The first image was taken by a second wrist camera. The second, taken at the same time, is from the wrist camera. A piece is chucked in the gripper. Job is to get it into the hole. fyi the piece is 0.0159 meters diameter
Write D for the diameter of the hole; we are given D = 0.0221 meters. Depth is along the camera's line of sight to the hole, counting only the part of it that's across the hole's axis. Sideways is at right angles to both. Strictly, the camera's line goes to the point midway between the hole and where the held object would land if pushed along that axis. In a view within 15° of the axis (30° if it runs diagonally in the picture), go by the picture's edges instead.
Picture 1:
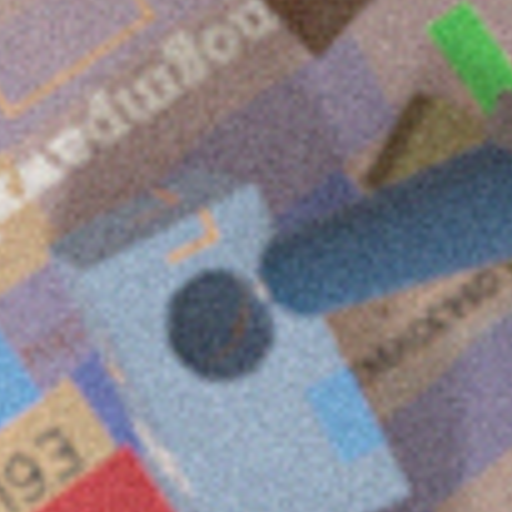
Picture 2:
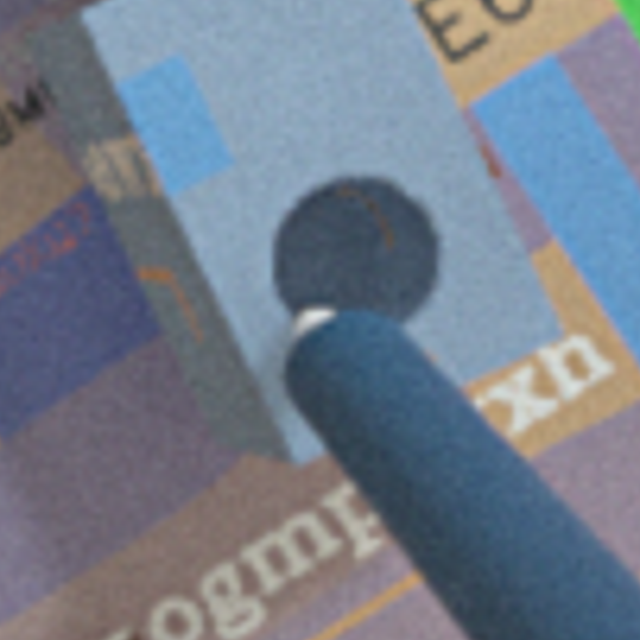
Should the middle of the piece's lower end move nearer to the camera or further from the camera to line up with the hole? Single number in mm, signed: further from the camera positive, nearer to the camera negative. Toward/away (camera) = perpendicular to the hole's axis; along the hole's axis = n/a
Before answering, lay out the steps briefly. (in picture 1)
Picture 1: leading end at (257, 289), hole at (221, 324)
Picture 2: leading end at (301, 312), hole at (356, 260)
Let g be the gap along the axis, d the offset away from picture 1's camera, and s the offset downward in picture 1
s ≈ -9.6 mm
In picture 1 it looks 2.4 mm out along the axis: 0.38 g + 0.92 d + 0.04 s = 2.4
In picture 2 it looks -6.6 mm out along the axis: 0.36 g - 0.81 d + 0.47 s = -6.6
Solving: g = 0.5 mm, d = 2.8 mm
So: -2.8
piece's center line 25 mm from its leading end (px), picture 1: (310, 269)
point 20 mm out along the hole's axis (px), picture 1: (259, 348)
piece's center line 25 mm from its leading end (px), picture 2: (361, 384)
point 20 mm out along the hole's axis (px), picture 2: (419, 260)
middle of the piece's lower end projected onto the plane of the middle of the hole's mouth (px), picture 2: (300, 312)
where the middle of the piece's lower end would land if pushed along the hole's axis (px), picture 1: (256, 289)

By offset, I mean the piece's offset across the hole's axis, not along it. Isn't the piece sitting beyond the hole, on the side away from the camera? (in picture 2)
No

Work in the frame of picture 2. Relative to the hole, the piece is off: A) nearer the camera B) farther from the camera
A

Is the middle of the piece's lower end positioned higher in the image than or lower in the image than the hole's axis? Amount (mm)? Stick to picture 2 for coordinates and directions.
lower, 7.2 mm

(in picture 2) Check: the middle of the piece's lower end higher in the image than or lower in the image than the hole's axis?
lower

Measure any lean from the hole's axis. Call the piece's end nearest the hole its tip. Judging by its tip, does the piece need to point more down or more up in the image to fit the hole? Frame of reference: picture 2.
down

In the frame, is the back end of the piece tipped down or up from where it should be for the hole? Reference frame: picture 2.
down
